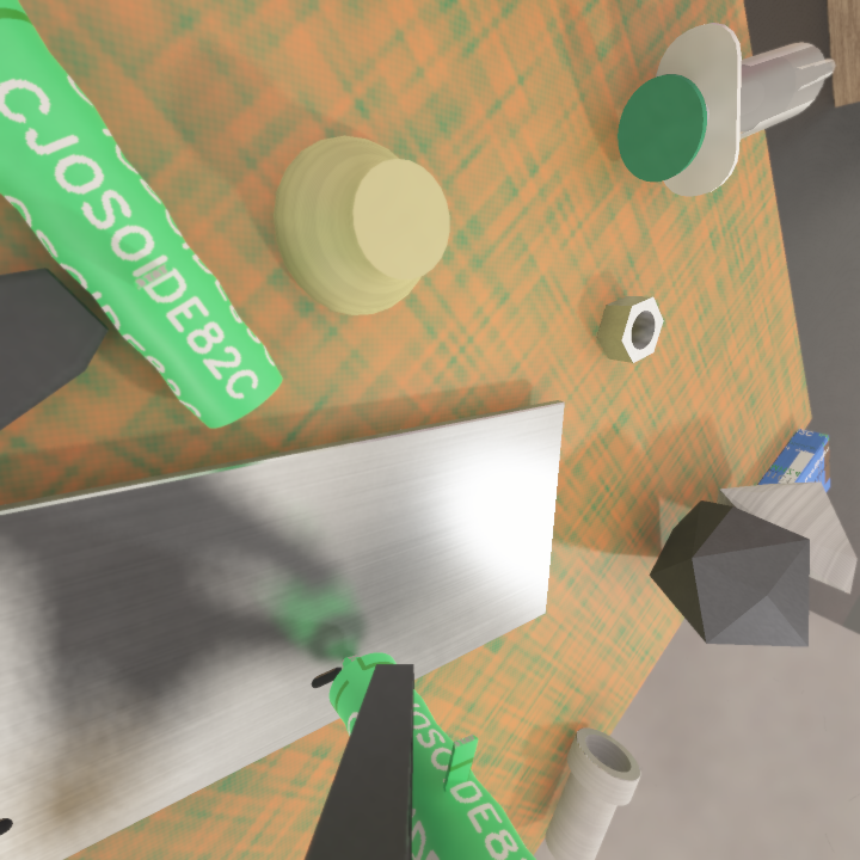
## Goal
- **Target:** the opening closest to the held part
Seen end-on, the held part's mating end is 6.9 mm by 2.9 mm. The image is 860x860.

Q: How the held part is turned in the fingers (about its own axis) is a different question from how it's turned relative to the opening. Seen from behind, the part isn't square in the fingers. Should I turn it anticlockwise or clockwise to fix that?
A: anticlockwise

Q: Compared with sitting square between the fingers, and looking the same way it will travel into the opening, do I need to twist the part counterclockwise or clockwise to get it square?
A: counterclockwise

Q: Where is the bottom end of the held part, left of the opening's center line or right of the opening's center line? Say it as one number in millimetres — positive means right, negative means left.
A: 5.9

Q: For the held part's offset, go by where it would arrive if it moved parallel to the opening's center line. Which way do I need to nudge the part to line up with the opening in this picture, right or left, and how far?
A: Left, 5.9 mm

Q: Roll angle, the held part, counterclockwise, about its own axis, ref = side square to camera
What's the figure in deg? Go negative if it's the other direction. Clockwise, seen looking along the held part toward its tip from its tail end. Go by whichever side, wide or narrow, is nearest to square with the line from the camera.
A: -34

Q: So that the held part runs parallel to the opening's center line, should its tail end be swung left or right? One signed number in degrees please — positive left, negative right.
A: 0

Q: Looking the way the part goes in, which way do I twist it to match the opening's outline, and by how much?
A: Counterclockwise, 13°

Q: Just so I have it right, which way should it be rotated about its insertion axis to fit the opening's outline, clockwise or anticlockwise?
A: Anticlockwise

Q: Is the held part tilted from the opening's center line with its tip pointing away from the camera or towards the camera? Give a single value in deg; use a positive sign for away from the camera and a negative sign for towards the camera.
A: 0
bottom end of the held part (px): x=350, y=659
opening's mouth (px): x=327, y=677
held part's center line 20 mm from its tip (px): x=392, y=728
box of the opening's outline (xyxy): [311, 666, 342, 688]
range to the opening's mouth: 11.8 cm

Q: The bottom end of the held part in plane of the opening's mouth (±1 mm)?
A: yes
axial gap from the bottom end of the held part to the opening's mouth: 0.2 mm
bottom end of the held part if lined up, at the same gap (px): x=327, y=677
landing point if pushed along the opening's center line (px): x=349, y=659
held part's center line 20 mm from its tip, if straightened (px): x=392, y=728
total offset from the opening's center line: 5.9 mm
